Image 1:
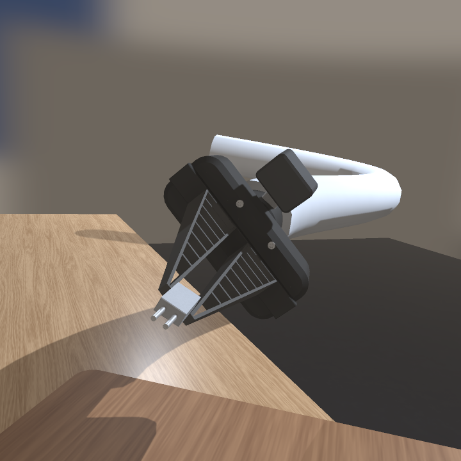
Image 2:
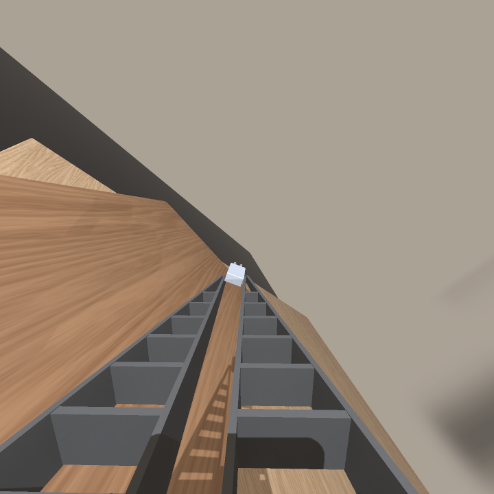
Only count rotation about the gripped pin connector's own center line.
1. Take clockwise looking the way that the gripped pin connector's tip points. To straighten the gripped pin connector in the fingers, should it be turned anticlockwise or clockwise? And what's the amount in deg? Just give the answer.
anticlockwise, 20 degrees
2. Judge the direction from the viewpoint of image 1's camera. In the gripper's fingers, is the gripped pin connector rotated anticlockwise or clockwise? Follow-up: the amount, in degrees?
anticlockwise, 20 degrees
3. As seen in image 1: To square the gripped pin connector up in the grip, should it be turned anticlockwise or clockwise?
clockwise
